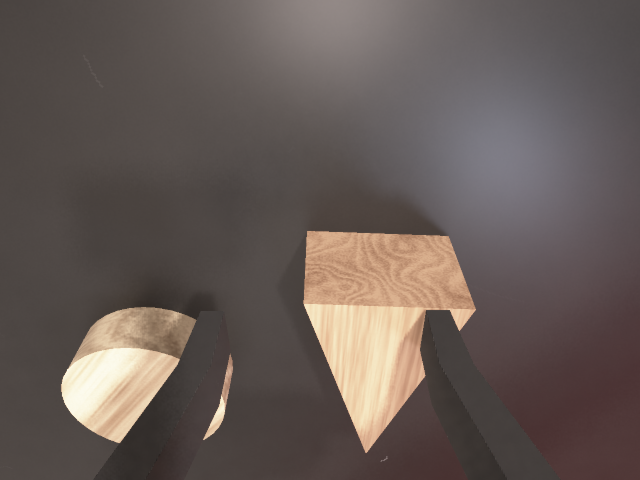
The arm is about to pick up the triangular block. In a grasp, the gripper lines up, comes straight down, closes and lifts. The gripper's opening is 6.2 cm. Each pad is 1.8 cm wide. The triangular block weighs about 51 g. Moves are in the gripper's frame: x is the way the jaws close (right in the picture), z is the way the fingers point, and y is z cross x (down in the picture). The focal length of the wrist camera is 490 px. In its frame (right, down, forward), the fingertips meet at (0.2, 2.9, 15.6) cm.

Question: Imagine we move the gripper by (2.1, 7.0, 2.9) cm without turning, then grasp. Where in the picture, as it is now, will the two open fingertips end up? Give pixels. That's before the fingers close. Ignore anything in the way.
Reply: (303, 395) and (442, 395)

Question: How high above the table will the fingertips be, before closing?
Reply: 1.2 cm

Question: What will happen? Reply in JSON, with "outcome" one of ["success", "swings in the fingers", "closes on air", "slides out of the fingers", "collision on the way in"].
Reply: {"outcome": "success"}

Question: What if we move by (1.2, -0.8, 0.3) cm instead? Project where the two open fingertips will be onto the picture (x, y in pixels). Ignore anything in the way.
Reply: (264, 305) and (462, 304)
